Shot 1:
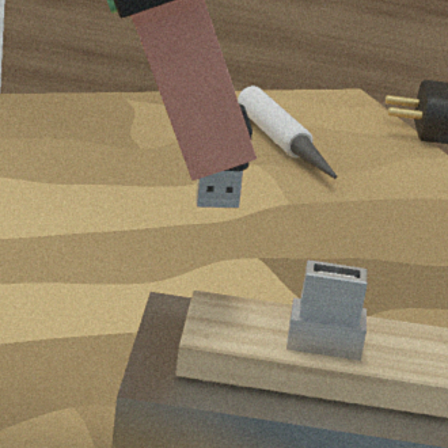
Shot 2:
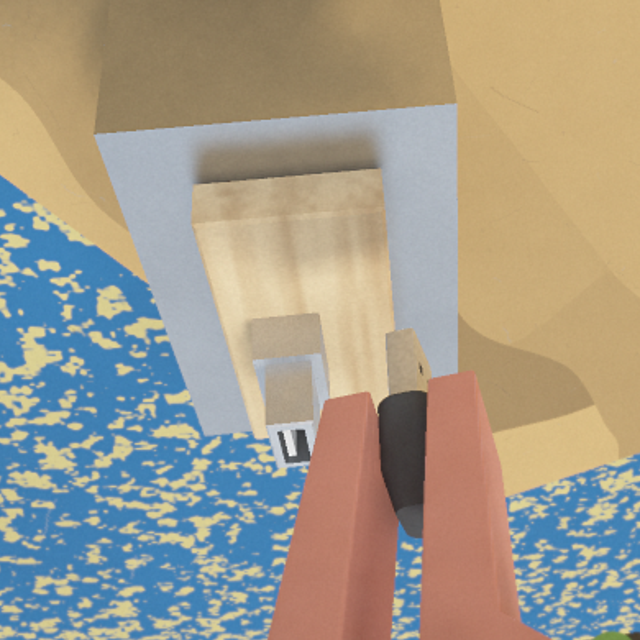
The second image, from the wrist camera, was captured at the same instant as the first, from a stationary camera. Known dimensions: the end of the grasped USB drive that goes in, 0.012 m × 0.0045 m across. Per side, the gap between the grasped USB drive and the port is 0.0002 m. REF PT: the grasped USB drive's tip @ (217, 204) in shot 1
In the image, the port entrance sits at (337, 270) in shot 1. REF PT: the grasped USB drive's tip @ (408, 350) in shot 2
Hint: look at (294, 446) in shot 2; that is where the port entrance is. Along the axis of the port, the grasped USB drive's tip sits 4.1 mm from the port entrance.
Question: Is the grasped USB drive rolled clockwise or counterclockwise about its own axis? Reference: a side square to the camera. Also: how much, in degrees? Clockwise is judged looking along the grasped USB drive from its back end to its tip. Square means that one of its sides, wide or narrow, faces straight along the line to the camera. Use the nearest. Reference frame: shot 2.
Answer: Counterclockwise, 12°
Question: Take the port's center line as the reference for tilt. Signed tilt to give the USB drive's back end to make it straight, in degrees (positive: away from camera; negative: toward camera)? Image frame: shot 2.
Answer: +2°
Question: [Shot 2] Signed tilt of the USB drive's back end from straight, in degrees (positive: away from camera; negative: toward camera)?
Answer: -2°
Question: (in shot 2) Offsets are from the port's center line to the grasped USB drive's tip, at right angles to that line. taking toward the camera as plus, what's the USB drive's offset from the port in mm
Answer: +35 mm
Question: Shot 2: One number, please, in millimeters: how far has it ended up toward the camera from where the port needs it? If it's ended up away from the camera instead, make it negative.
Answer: +35 mm
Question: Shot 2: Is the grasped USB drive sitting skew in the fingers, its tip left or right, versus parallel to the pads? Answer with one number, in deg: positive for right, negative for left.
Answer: 0
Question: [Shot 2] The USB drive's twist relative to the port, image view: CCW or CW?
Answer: CCW
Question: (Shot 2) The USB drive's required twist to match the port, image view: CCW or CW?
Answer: CW
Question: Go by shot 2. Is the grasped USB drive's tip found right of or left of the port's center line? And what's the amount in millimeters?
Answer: Right, 20 mm
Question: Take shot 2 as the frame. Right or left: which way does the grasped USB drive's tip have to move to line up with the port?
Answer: Left
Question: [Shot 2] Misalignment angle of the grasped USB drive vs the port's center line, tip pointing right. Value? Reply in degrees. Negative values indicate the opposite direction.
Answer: 1
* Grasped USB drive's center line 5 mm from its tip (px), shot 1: (218, 188)
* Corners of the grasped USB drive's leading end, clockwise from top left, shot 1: (194, 200), (237, 201), (239, 208), (196, 207)
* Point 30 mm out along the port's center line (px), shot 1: (356, 165)
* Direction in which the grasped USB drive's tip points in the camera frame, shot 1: [-0.09, 0.89, 0.45]
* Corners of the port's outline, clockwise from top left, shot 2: (276, 431), (304, 428), (311, 461), (285, 464)
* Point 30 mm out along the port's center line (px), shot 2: (299, 609)
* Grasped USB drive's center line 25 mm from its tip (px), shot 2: (419, 495)
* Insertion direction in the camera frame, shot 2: [-0.11, -0.77, 0.63]
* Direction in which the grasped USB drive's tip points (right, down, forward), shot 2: [-0.09, -0.75, 0.65]
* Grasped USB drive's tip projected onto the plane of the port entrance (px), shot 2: (406, 328)
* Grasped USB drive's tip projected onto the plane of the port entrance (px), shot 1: (215, 218)
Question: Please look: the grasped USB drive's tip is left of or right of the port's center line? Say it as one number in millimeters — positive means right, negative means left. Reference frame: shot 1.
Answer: -35
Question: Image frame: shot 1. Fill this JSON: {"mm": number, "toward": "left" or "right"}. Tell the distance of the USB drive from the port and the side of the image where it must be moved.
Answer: {"mm": 35, "toward": "right"}
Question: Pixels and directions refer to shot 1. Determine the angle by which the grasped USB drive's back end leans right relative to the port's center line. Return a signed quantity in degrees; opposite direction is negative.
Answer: -2
